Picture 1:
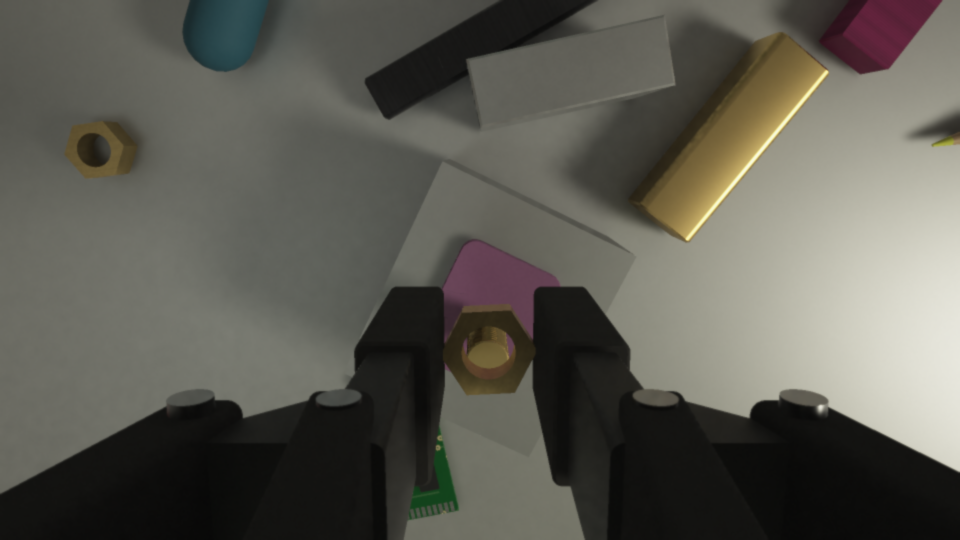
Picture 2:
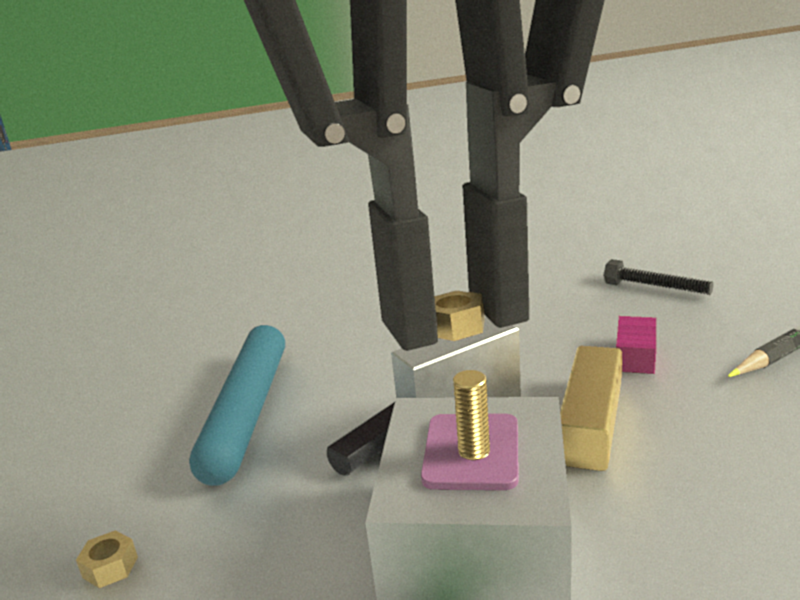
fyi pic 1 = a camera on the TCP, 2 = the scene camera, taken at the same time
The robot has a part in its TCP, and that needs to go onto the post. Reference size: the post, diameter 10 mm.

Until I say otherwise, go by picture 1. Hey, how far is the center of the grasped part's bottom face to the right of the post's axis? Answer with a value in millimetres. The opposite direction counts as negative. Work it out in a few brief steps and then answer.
Leading end at (488, 343), post at (487, 361)
Gap along the axis ≈ 12.5 mm
Pushed straight on, it lands at (487, 326)
Its miss has a component of 1.6 px to the right
Scale that way ≈ 4.48 px/mm
Offset = 1.6 / 4.48 = 0.4 mm
=> 0.4
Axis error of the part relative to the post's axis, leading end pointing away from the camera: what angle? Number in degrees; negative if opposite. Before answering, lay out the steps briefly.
If it were straight, the part would be seen about 17° from end-on
It's seen about 12° from end-on
Its tail end leans 17 - 12 = 5° nearer to the camera, so its leading end points further from the camera
=> 5
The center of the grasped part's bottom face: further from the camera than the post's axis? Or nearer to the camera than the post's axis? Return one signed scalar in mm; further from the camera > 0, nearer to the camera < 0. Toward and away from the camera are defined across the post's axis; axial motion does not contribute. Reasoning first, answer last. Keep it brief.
Picture 1: leading end at (488, 343), post at (487, 361)
Picture 2: leading end at (456, 328), post at (469, 377)
Let g be the gap along the axis, d the offset away from picture 1's camera, and s the offset to the right in picture 1
s ≈ 0.4 mm
In picture 1 it looks -3.6 mm out along the axis: 0.32 g + 0.95 d = -3.6
In picture 2 it looks 14.6 mm out along the axis: 0.85 g - 0.48 d + 0.21 s = 14.6
Solving: g = 12.6 mm, d = -8.0 mm
=> -8.0
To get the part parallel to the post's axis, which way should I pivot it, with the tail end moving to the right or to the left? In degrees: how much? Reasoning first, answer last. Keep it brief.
Leading end at (488, 343)
10 mm back along its center line: (488, 354)
If it were straight, that would be at (489, 359)
The difference has a component of 0.6 px to the left
At about 5.32 px/mm, that's 0.6 / 5.32 = 0.1 mm
Its tail end leans asin(0.1 / 10) = 1° that way, so its leading end points to the right
=> Right, 1 degree
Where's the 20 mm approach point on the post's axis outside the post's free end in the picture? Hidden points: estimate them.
(488, 395)
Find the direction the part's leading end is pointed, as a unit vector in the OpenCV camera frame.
[0.02, -0.10, 0.99]
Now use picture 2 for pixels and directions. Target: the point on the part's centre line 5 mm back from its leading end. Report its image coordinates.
(454, 312)
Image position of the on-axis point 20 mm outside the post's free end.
(465, 316)
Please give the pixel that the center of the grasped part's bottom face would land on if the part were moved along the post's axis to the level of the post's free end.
(459, 365)
